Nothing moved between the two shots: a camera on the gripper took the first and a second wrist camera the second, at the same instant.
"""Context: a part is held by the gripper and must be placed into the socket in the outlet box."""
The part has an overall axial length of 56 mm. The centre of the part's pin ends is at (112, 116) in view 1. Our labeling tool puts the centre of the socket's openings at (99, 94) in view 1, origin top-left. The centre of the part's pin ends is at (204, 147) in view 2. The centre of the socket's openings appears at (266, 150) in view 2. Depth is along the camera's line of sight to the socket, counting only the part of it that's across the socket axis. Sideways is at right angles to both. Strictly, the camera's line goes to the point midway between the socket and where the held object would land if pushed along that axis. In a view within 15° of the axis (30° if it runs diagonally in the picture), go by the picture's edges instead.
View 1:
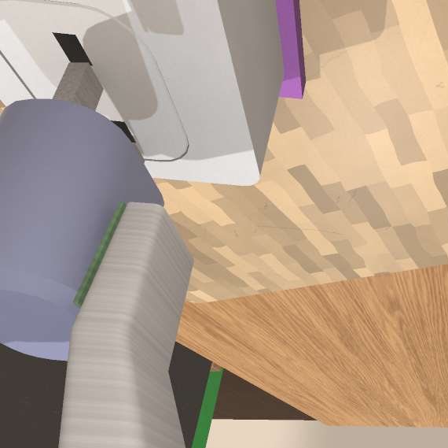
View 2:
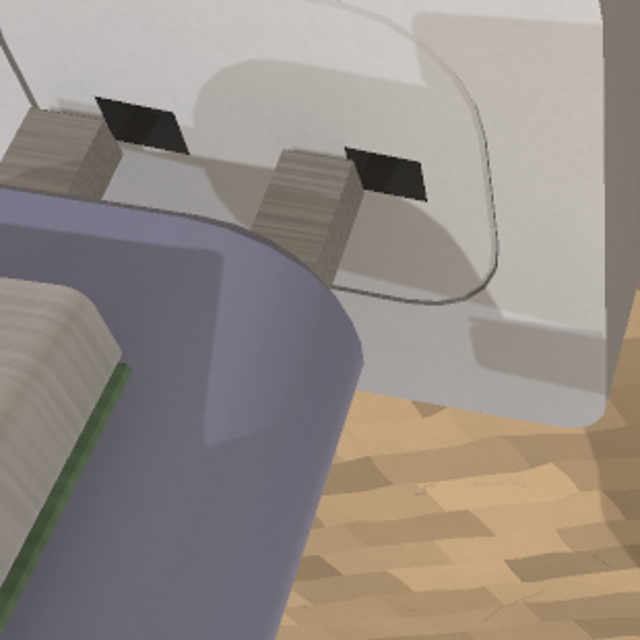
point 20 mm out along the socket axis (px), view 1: (65, 158)
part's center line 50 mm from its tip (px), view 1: (48, 299)
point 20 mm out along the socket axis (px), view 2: (179, 303)
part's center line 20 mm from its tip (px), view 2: (128, 320)
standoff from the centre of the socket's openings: 1 mm
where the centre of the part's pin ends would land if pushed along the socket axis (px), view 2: (206, 143)
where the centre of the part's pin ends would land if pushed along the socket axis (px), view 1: (113, 114)
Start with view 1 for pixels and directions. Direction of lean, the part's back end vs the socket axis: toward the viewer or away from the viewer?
toward
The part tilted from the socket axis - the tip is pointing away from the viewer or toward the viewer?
away
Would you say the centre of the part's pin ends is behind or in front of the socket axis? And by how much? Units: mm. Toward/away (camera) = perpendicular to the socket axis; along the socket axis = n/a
behind, 4 mm
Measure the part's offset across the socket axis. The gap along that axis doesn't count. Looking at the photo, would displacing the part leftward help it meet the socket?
Yes
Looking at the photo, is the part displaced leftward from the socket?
No
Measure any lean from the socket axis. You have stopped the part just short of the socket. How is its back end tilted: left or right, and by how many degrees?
Right, 4.0°
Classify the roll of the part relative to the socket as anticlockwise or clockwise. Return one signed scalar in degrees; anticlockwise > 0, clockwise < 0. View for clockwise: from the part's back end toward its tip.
1.3
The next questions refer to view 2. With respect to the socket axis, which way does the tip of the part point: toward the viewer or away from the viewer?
toward
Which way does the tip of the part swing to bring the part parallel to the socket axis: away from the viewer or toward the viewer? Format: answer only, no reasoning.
away
